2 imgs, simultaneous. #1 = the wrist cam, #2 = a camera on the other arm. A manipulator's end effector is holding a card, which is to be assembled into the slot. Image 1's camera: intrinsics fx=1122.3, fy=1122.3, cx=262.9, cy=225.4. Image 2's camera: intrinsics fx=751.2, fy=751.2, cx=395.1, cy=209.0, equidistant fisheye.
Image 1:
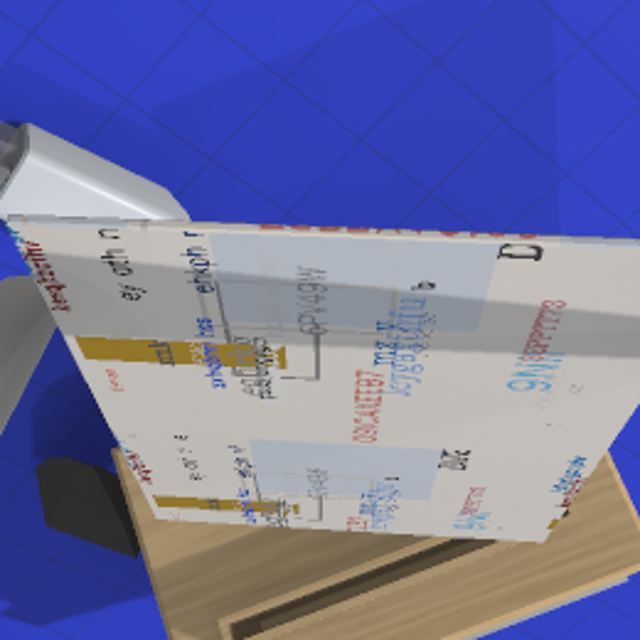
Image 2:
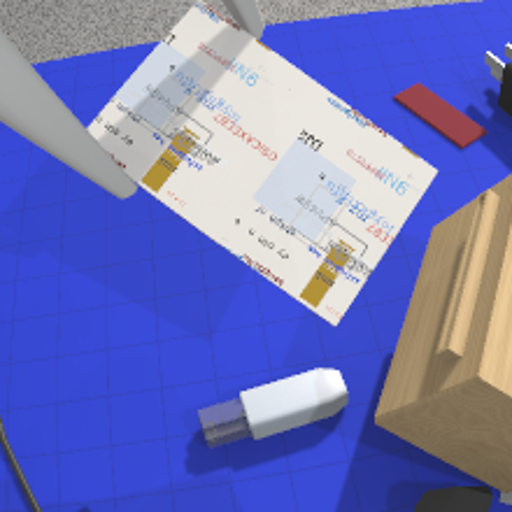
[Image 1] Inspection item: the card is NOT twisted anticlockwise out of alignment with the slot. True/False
True
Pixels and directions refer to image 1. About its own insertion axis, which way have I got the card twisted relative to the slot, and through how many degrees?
Clockwise, through 23 degrees.
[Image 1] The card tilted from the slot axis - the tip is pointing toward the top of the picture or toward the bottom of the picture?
down
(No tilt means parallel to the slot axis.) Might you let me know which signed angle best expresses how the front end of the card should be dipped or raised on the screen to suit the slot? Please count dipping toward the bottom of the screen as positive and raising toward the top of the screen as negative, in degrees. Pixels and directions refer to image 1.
-11°
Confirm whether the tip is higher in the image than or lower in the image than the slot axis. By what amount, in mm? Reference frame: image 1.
higher, 5.1 mm
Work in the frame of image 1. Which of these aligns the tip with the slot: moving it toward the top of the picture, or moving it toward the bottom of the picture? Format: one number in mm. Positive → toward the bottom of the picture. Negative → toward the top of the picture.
+5.1
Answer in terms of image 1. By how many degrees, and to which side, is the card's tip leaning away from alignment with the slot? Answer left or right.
5 degrees, left
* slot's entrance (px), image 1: [397, 570]
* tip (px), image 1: [347, 527]
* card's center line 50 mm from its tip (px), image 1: [355, 403]
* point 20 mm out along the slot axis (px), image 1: [393, 565]
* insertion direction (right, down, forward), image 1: [0.15, 0.32, 0.94]
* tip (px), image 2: [389, 246]
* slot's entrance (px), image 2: [464, 265]
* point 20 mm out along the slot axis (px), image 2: [409, 227]
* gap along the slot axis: 20.9 mm
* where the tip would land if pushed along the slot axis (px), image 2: [446, 285]
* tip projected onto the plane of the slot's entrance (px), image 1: [357, 536]
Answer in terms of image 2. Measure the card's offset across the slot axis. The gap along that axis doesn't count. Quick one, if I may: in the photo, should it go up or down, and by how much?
Up, 7.6 mm
